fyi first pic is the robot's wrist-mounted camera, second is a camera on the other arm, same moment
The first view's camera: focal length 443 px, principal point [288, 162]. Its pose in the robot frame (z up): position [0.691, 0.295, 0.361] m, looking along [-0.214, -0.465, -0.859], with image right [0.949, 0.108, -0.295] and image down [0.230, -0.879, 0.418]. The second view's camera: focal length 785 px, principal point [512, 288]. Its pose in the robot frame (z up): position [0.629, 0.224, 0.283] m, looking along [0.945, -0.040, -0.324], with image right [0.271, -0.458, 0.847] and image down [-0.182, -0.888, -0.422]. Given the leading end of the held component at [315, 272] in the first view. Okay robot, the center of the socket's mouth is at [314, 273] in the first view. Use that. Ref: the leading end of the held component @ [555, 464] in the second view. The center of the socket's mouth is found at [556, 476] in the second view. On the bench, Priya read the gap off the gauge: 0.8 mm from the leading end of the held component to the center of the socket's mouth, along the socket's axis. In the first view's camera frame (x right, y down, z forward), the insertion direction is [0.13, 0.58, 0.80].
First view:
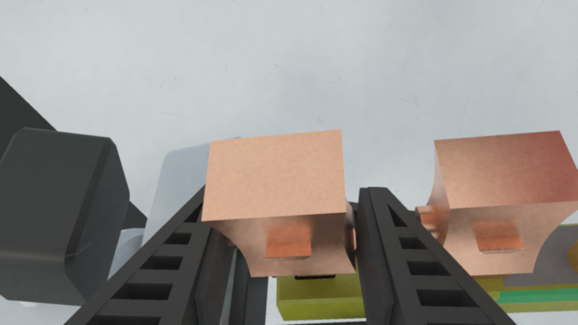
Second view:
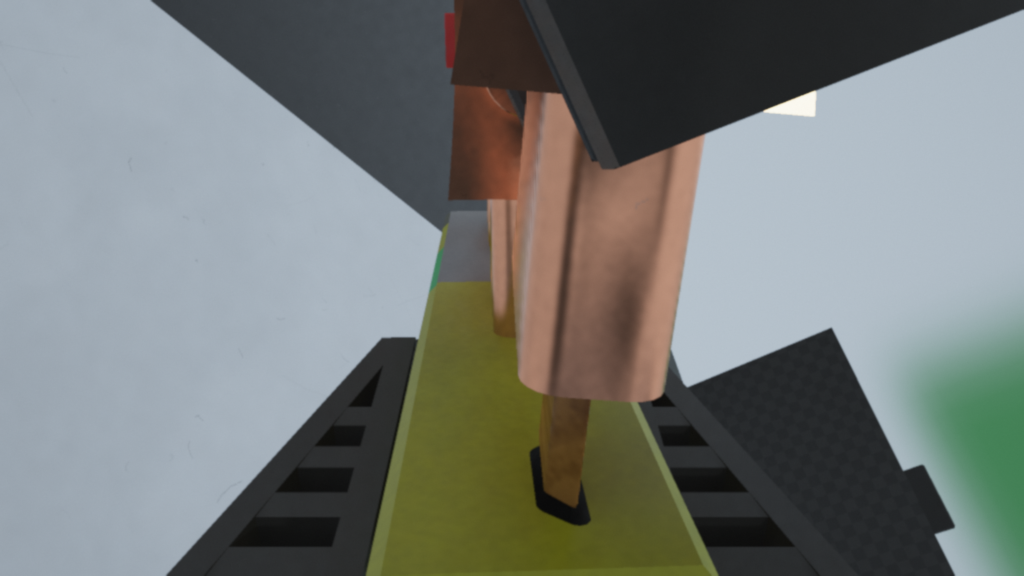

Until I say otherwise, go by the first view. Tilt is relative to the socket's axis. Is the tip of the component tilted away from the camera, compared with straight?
Yes

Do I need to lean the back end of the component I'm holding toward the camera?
No.

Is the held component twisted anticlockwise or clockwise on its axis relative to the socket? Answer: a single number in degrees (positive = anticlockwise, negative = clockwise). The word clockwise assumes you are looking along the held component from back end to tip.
-1

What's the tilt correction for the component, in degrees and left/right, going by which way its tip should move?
3° left

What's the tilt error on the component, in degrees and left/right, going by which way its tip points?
3° right

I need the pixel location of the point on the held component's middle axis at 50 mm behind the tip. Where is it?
[282, 195]

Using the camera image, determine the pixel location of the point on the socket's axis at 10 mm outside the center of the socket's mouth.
[311, 259]

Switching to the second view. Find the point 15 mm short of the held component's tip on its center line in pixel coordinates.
[580, 251]

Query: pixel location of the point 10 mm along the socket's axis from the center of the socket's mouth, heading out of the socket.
[557, 337]

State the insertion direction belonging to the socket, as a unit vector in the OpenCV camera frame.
[0.01, 0.96, 0.27]

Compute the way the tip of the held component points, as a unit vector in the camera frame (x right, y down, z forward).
[-0.09, 0.95, 0.31]

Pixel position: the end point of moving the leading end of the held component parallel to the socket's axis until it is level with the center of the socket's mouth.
[555, 474]

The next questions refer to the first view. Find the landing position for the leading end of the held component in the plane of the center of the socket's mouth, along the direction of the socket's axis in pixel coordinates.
[316, 273]

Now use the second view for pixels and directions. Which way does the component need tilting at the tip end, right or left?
Right

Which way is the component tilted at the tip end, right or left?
Left
